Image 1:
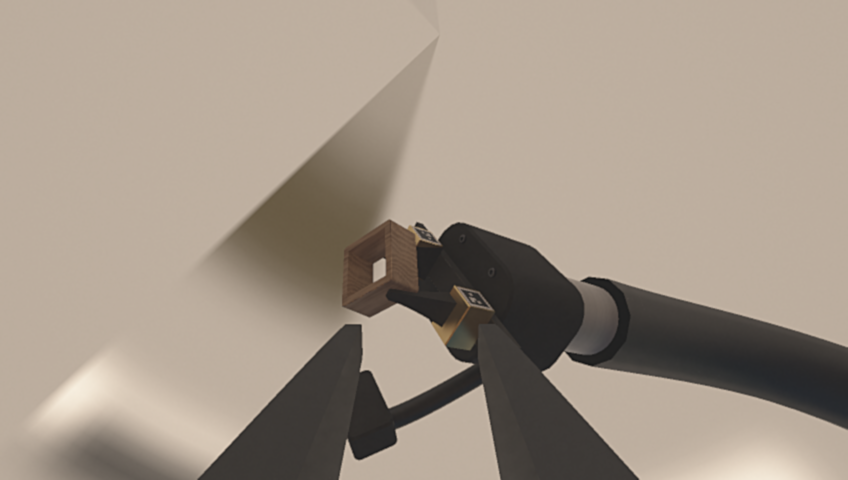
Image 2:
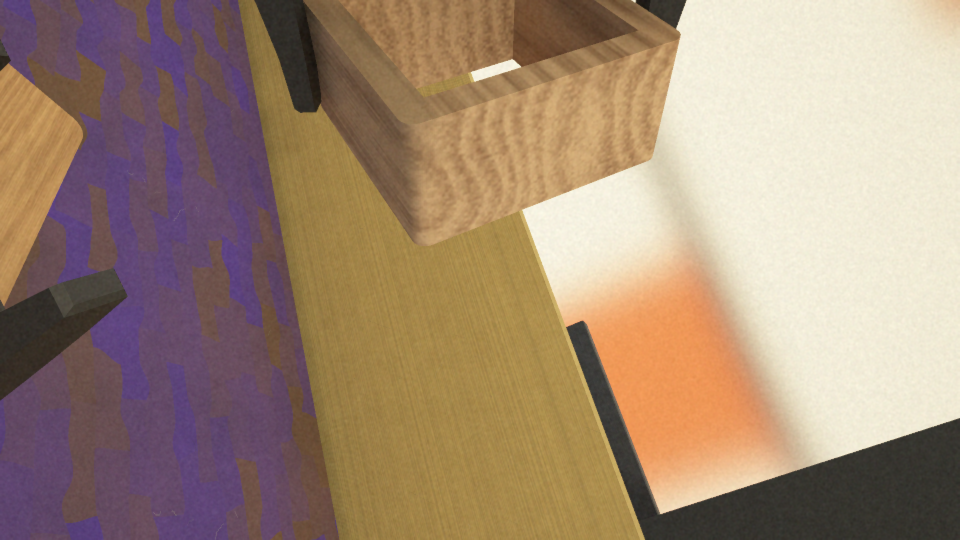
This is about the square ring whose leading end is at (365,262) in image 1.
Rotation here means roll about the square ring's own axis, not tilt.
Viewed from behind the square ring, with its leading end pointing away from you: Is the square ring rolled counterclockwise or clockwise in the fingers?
Counterclockwise
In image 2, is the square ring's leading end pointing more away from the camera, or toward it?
Away
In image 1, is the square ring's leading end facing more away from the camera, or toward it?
Toward
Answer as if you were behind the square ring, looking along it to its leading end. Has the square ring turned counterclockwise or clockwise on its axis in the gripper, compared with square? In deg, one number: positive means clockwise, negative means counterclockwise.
-28
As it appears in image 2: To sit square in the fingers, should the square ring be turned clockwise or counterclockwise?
Clockwise
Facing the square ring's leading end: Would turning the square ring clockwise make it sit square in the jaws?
No
